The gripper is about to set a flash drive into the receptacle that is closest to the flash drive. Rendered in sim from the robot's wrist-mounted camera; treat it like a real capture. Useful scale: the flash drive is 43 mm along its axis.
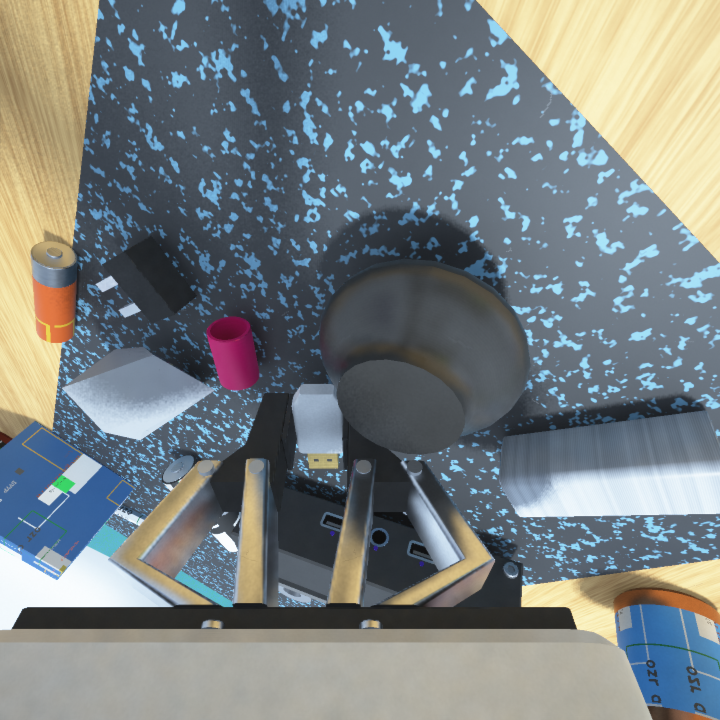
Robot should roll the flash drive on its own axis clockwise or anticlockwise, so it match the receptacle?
clockwise
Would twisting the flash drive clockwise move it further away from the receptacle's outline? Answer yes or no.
No
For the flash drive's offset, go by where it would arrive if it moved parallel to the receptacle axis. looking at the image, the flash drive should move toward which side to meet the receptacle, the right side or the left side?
the right side
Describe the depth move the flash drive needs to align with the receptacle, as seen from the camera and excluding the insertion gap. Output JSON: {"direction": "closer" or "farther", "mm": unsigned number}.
{"direction": "closer", "mm": 3.0}
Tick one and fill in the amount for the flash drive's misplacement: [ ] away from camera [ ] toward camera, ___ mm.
Away from camera, 3.0 mm
